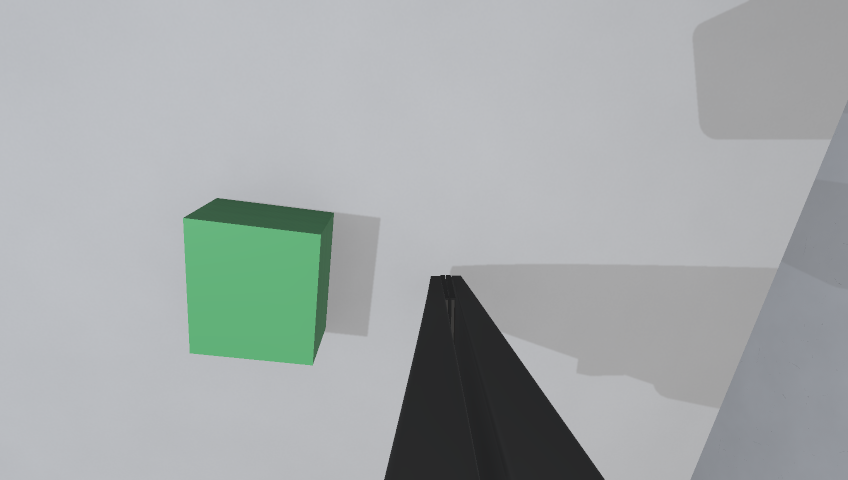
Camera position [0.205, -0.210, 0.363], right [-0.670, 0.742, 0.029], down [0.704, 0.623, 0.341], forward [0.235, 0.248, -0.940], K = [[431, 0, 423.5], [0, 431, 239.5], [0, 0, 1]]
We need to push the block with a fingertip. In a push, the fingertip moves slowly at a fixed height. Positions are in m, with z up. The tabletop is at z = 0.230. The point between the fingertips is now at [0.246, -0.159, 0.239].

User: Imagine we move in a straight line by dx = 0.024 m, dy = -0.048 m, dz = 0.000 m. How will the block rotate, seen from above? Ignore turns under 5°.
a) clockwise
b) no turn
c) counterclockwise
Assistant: c

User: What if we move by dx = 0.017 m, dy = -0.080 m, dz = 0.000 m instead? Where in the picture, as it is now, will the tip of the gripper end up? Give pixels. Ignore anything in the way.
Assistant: [200, 170]

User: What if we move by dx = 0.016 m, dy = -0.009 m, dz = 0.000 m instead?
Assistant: [393, 314]
